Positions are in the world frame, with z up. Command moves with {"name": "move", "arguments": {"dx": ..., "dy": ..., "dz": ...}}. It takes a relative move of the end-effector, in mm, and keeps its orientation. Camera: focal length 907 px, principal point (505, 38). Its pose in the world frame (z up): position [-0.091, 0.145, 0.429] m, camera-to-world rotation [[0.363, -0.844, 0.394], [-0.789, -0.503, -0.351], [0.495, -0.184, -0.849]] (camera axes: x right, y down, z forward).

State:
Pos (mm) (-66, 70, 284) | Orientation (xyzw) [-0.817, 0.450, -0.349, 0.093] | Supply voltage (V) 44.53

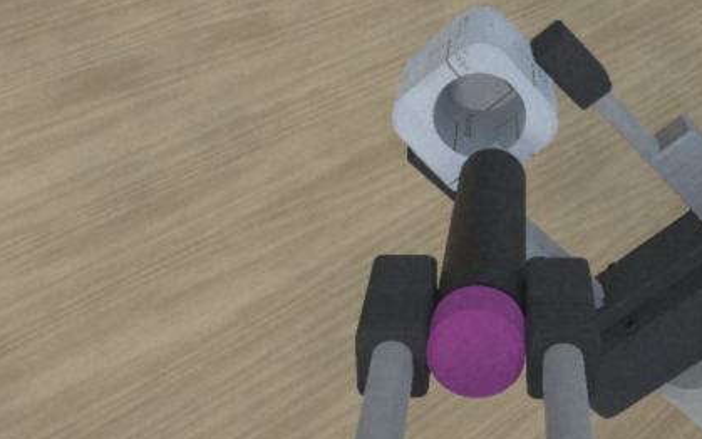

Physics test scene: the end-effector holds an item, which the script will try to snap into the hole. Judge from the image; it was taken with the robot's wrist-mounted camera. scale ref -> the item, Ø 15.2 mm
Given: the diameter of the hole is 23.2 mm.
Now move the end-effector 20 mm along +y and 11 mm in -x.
{"name": "move", "arguments": {"dx": -11, "dy": 20, "dz": 0}}
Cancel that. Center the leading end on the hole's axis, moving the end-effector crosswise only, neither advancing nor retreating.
{"name": "move", "arguments": {"dx": 4, "dy": 8, "dz": 2}}
